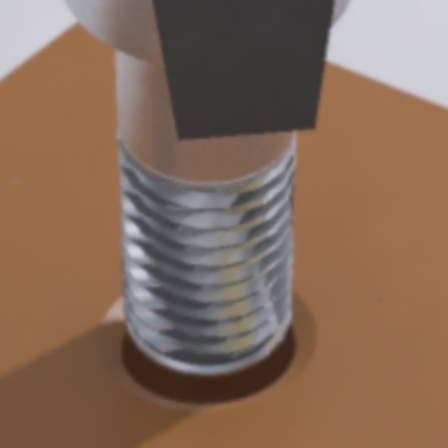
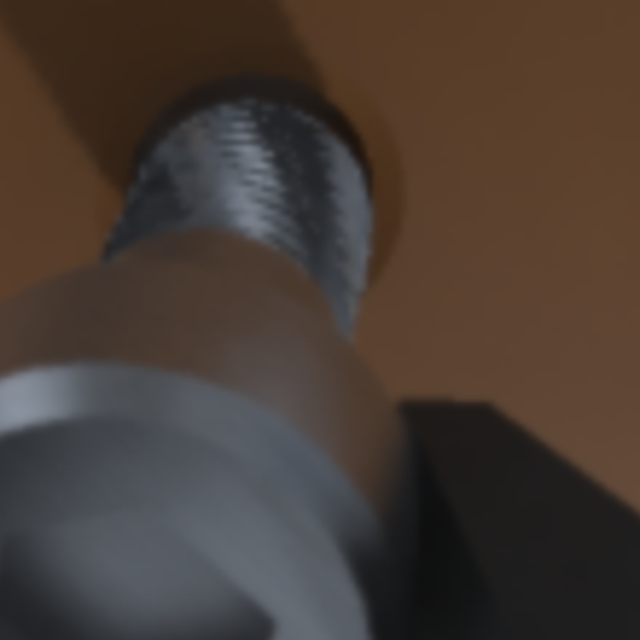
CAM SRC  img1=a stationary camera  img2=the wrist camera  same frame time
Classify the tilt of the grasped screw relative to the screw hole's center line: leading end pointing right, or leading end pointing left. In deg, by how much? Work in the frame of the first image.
2 degrees left
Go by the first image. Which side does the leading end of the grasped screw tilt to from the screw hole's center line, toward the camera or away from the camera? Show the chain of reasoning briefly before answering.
If it were straight, the grasped screw would be seen about 49° from end-on
It's seen about 40° from end-on
Its back end leans 49 - 40 = 9° toward the camera, so its leading end points away from the camera
Answer: Away
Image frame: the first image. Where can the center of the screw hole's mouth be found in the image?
(208, 336)
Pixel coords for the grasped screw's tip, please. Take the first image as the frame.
(207, 315)
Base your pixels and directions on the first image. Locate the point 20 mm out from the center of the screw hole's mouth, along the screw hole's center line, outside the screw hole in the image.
(199, 170)
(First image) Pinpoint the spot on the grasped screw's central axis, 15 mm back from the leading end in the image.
(207, 208)
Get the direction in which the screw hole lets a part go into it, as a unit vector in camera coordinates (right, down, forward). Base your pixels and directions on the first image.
[-0.04, 0.76, 0.65]
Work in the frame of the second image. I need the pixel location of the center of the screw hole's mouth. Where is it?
(250, 201)
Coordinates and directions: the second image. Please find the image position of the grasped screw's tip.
(253, 213)
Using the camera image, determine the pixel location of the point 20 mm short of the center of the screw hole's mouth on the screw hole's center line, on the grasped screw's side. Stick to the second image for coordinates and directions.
(272, 300)
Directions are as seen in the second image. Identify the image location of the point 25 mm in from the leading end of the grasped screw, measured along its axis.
(208, 352)
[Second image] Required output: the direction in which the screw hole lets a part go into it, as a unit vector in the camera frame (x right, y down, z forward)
[-0.01, -0.43, 0.90]
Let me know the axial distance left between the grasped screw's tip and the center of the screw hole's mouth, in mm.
2.7
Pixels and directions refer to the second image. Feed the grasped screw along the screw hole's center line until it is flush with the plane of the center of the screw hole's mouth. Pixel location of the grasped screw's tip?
(250, 201)
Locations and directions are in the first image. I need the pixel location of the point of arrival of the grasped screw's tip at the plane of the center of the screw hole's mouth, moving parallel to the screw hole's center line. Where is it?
(208, 336)
